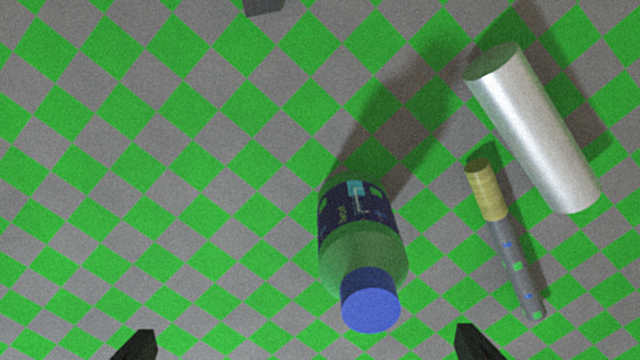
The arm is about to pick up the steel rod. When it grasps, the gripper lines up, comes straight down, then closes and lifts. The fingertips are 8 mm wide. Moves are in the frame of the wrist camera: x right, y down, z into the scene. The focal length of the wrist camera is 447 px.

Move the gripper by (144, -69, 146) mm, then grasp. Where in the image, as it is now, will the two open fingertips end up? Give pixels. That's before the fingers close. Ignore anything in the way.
(490, 134) and (623, 132)

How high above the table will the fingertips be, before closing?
20 mm

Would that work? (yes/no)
no
